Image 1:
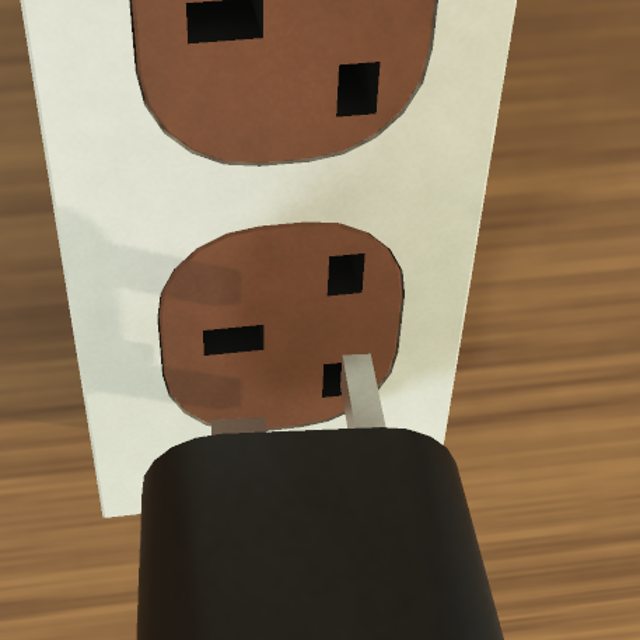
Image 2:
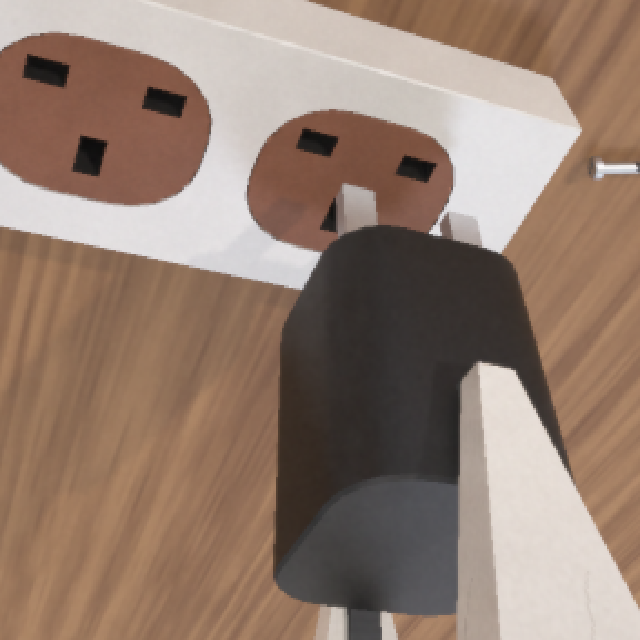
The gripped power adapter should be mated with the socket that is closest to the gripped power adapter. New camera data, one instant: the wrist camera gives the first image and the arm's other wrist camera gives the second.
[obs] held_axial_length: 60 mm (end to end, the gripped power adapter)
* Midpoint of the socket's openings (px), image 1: (281, 335)
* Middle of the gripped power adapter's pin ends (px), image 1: (287, 423)
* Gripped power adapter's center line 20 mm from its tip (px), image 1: (299, 533)
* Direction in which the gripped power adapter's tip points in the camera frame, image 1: [-0.03, -0.62, 0.78]
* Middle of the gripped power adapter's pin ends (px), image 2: (387, 237)
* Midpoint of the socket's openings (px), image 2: (350, 190)
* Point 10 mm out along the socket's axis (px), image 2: (354, 222)
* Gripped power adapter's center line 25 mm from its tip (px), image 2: (399, 343)
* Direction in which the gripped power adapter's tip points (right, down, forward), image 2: [-0.03, -0.62, 0.78]
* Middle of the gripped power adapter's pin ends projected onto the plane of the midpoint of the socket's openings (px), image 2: (381, 201)
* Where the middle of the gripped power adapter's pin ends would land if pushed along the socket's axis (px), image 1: (276, 370)
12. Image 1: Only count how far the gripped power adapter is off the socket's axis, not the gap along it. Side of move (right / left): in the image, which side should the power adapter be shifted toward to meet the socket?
Right
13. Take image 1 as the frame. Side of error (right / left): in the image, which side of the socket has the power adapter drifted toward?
Left
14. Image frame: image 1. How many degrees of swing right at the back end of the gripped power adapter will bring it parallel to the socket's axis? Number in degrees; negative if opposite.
4.7
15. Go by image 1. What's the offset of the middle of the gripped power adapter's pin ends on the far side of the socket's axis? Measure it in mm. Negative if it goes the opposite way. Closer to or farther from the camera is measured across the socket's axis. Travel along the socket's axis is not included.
7.2
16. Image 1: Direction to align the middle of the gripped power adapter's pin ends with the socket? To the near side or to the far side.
Near side
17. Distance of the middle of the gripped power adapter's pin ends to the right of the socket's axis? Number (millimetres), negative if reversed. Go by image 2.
6.1
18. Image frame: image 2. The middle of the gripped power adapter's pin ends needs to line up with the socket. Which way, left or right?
Left
